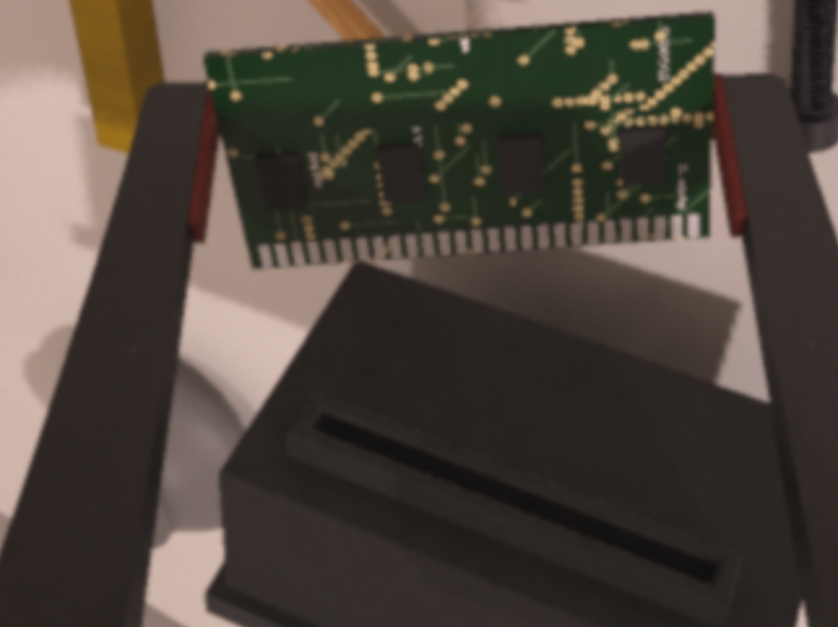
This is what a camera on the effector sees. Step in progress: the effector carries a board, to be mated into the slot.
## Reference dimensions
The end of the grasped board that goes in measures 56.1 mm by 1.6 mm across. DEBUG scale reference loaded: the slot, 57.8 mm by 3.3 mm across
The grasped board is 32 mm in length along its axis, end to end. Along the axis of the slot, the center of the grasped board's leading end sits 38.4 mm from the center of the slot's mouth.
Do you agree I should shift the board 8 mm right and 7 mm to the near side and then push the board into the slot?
No. Tilt the board's tail end 9 deg right and 3 deg to the near side, pivoting on its leading end. Twist it 22 deg clockwise, as seen from its tail end. Then make that move, and guide it straight in.
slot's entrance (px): (508, 491)
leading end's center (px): (478, 250)
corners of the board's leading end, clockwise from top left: (259, 261), (700, 230), (703, 239), (258, 270)
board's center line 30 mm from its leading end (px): (457, 47)
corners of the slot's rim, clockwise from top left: (322, 408), (719, 561), (713, 583), (311, 426)
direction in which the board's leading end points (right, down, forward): [0.10, 0.83, 0.56]
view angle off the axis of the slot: 35 deg
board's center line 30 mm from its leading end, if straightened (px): (499, 57)
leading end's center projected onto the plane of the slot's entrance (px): (456, 442)
